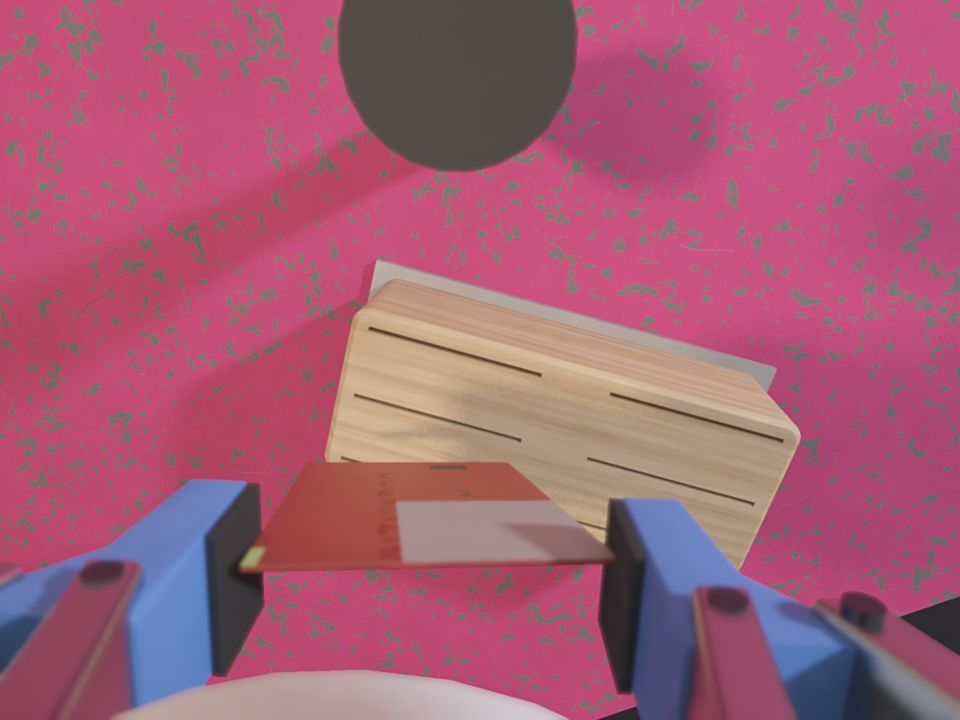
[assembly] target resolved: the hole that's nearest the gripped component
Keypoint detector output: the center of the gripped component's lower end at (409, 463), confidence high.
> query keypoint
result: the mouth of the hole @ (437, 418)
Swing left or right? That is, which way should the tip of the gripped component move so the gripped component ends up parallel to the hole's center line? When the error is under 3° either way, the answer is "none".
Right
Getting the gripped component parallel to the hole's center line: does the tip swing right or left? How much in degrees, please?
Right, 6°
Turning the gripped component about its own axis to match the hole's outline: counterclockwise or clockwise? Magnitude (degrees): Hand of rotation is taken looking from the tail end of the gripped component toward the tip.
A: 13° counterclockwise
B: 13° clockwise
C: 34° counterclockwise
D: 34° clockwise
B
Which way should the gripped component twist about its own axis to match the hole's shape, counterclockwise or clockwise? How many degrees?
Clockwise, 13°
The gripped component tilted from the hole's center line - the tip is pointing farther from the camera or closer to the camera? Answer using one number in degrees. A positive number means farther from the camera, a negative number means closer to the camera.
21
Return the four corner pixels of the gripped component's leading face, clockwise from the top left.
(312, 461), (502, 462), (502, 465), (312, 465)
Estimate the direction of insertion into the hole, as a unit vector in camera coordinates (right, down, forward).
[0.08, -0.31, 0.95]
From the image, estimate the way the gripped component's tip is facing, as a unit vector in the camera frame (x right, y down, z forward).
[-0.14, 0.00, 0.99]
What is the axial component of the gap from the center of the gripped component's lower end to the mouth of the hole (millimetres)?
31.1 mm
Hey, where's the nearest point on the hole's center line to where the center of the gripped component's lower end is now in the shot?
(421, 464)
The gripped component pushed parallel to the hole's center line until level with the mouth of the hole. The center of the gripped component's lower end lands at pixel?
(427, 417)
